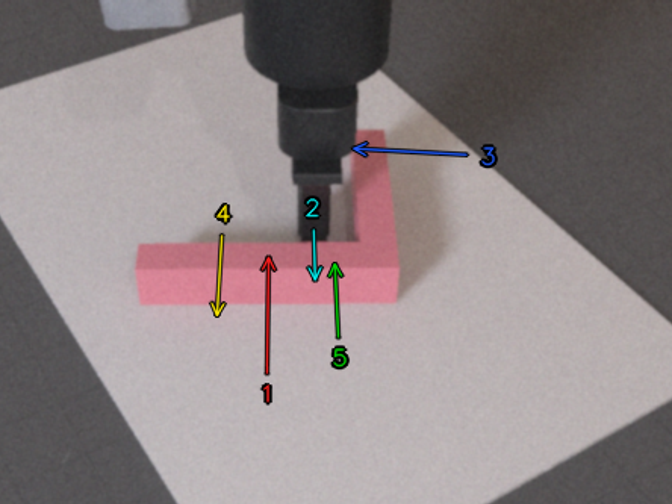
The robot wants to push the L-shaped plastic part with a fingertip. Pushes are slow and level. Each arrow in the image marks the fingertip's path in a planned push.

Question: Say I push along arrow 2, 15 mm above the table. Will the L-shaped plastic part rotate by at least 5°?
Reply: No
